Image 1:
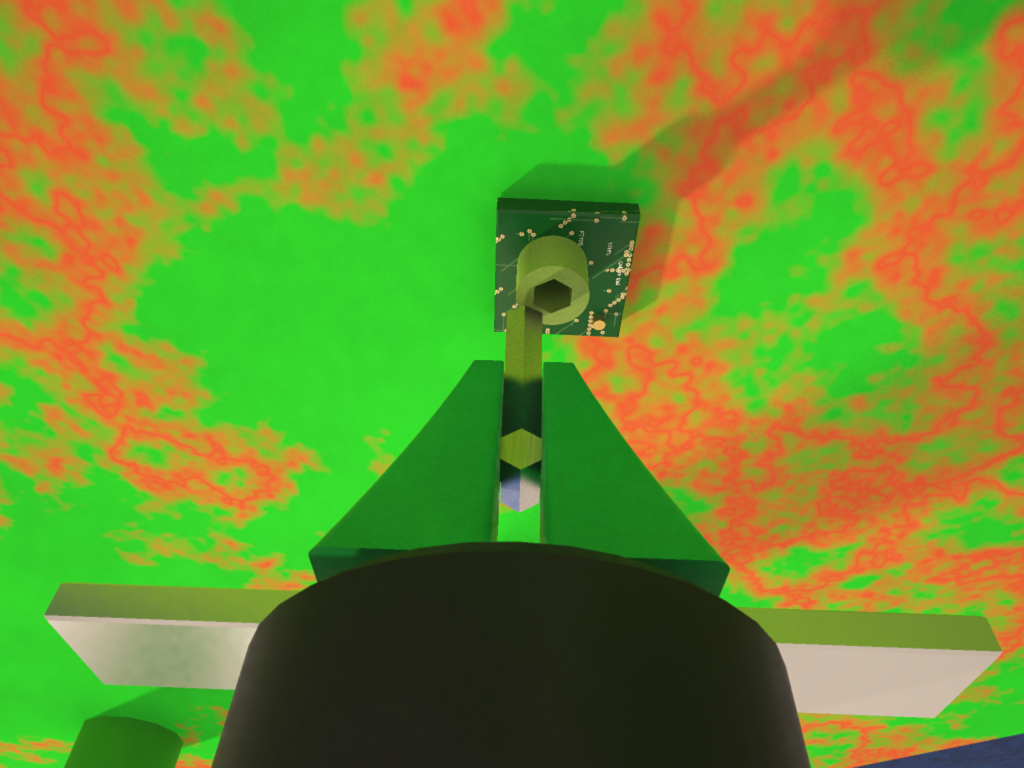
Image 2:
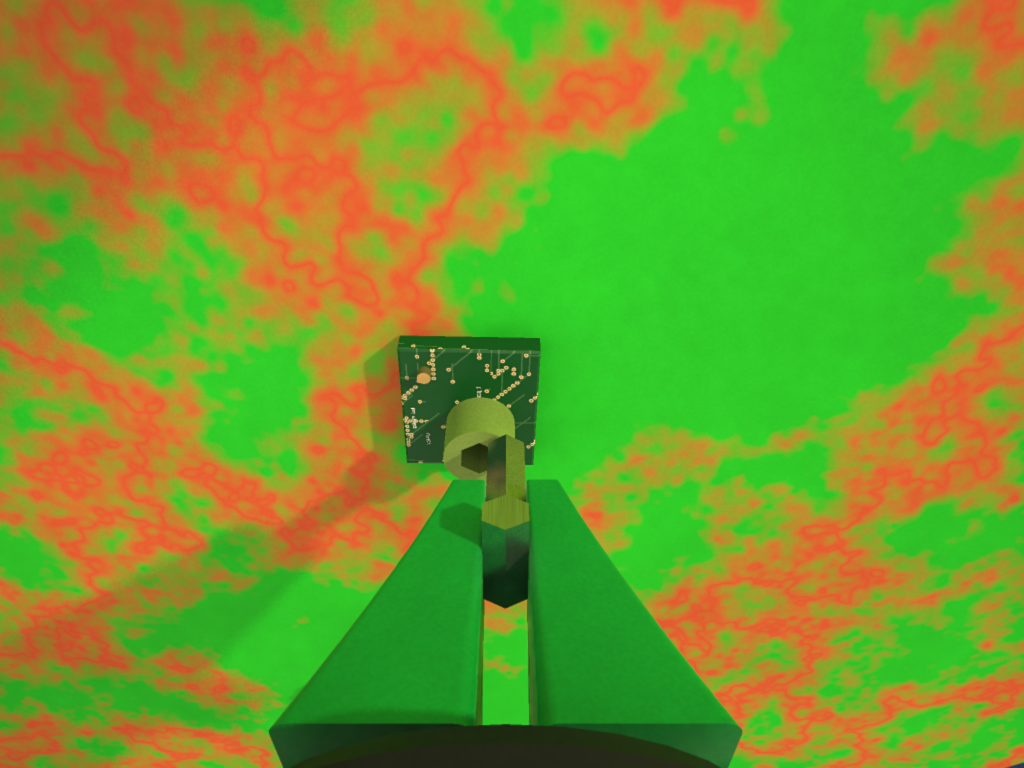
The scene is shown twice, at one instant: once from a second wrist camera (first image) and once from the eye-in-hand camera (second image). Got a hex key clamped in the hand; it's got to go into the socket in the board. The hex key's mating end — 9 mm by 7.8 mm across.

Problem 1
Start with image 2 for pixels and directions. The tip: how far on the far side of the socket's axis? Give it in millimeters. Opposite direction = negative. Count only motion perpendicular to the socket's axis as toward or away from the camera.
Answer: -4.7

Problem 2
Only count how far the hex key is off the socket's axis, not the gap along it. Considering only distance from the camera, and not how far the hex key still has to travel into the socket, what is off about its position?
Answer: It is too close to the camera

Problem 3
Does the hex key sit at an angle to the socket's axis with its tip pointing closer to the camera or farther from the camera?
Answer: Farther
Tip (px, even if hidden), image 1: (524, 317)
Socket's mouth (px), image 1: (552, 296)
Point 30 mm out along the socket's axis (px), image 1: (553, 391)
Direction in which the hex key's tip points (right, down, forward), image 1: [0.03, -0.80, 0.60]
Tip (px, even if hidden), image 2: (506, 450)
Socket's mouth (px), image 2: (479, 458)
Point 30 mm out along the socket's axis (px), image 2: (474, 567)
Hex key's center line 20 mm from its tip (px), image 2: (505, 507)
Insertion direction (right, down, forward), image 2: [0.00, -0.62, 0.79]
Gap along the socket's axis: 2.0 mm
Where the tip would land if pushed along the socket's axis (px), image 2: (506, 443)
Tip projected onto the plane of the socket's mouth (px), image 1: (524, 311)

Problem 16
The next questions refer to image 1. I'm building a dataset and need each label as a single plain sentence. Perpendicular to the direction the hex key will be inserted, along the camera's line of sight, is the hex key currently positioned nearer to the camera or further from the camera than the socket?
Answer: It is positioned further from the camera.

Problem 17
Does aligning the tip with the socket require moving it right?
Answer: Yes
